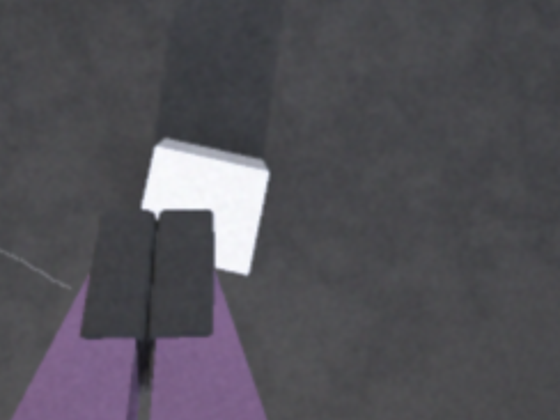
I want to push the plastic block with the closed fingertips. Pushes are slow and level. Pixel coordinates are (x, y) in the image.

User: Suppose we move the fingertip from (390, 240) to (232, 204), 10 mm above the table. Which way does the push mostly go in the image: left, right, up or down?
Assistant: left

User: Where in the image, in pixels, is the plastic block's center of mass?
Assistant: (203, 200)

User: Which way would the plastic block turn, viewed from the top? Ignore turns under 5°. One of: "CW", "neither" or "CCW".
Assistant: neither
